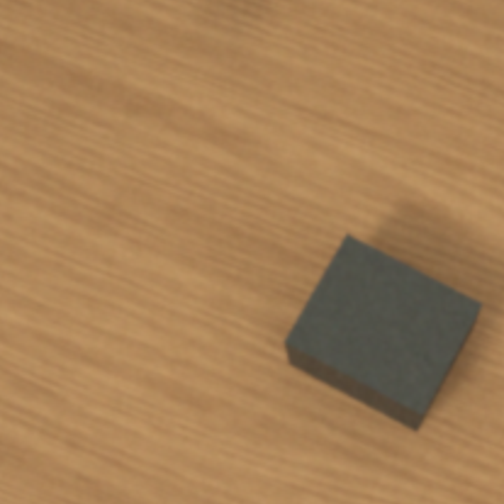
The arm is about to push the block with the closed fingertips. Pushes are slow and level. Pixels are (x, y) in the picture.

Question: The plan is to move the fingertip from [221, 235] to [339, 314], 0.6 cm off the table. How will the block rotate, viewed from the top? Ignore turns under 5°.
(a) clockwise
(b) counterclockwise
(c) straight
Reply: c
